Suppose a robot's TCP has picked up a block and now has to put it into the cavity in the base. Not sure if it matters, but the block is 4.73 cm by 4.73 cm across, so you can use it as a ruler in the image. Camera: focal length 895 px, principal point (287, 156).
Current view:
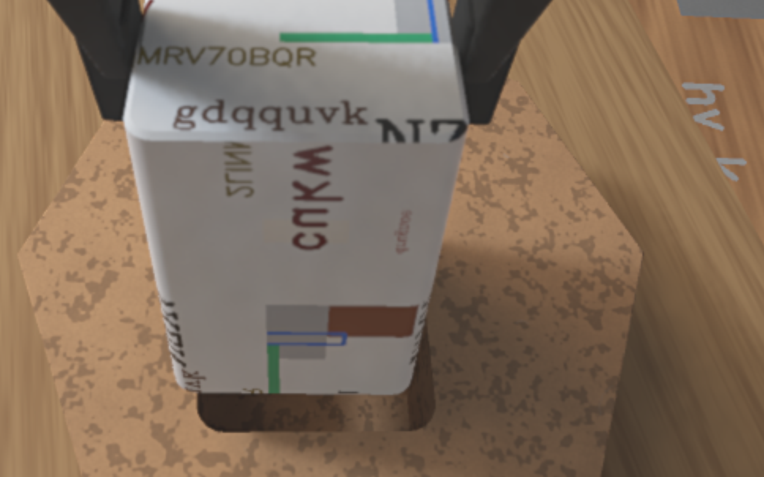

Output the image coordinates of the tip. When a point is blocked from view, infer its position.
(293, 293)
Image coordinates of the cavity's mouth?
(313, 318)
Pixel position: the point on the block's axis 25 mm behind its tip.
(294, 223)
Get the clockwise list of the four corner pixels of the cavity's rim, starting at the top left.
(204, 221), (415, 220), (438, 431), (194, 432)
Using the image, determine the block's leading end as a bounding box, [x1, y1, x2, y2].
[178, 207, 407, 392]
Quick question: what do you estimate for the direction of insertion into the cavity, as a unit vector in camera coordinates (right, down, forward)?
[-0.02, 0.57, 0.82]
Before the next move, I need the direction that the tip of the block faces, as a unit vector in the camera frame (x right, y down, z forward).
[0.00, 0.66, 0.76]
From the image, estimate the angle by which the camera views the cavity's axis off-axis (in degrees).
24°
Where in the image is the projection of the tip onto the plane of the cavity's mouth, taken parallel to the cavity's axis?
(292, 316)
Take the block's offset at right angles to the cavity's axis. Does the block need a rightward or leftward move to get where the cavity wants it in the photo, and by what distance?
Rightward, 5 mm
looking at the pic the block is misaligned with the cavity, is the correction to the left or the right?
to the right
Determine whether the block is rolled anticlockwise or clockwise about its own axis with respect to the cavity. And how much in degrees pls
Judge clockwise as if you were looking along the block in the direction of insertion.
clockwise, 1°
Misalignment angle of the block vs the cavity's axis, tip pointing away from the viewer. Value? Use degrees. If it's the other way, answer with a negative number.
-6
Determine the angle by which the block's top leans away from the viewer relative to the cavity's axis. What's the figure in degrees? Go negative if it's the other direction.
6
